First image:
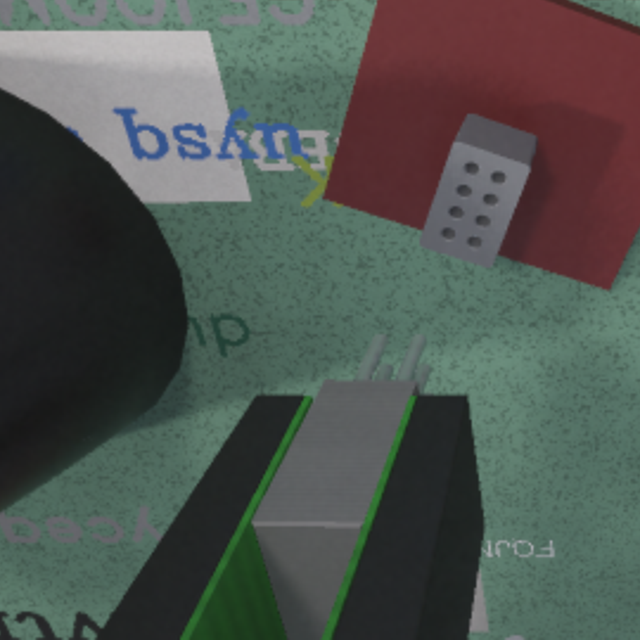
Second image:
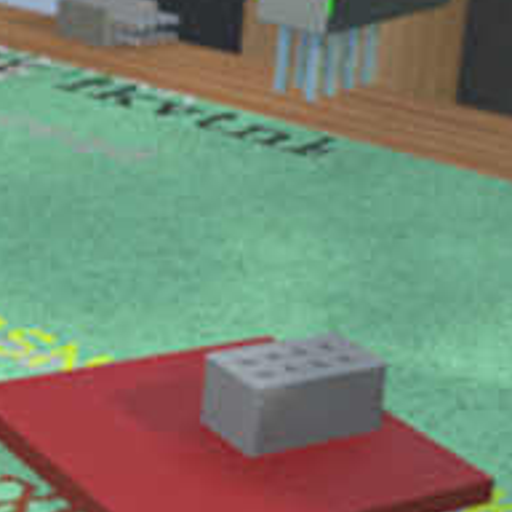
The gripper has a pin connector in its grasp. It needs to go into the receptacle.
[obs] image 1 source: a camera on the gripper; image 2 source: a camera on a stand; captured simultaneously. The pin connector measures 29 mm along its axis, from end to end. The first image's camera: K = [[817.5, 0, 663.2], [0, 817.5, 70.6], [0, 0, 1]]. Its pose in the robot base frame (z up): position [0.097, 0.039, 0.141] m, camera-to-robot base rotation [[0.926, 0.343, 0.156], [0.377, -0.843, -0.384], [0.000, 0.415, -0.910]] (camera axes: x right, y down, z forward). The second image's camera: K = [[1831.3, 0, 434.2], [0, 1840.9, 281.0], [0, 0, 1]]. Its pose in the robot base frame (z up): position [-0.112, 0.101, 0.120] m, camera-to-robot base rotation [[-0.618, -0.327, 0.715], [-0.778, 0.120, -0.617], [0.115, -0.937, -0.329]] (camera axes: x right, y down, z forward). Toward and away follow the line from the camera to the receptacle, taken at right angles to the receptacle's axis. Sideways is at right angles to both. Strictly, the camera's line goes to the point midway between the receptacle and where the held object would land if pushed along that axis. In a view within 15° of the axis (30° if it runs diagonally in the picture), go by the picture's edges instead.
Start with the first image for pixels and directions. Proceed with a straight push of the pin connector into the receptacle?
No. Roll the pin connector 22 deg clockwise, as seen from its back end. Then push it straight in.

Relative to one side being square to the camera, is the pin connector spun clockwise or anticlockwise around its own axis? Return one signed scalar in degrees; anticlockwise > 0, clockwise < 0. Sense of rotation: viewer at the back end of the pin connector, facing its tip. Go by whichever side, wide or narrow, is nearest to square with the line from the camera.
23

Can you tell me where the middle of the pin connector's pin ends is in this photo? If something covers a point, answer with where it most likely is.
[407, 383]

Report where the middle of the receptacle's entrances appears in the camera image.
[473, 207]

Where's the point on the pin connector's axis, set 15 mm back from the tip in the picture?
[370, 478]

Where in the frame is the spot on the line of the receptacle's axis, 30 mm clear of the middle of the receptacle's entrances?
[430, 320]

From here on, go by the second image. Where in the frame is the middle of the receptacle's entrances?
[298, 359]

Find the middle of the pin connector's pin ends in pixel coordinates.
[324, 86]

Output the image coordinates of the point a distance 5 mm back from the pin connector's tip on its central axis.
[328, 52]

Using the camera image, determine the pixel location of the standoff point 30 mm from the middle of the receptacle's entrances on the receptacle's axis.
[316, 169]

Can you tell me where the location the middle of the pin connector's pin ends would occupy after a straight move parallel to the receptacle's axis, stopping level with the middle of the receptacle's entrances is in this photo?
[297, 359]

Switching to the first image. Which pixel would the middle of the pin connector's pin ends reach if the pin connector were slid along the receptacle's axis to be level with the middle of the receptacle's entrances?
[473, 207]
